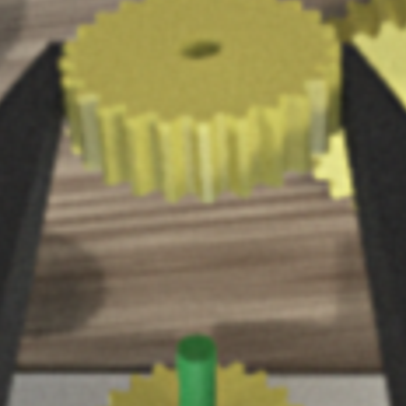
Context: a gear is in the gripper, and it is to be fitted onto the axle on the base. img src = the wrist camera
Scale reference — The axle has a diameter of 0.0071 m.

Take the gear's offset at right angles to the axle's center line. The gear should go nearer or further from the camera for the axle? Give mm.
Nearer, 2.0 mm.

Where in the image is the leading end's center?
(204, 118)

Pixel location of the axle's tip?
(196, 347)

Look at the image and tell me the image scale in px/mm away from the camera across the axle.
4.2

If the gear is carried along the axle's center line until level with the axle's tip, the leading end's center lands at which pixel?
(209, 339)
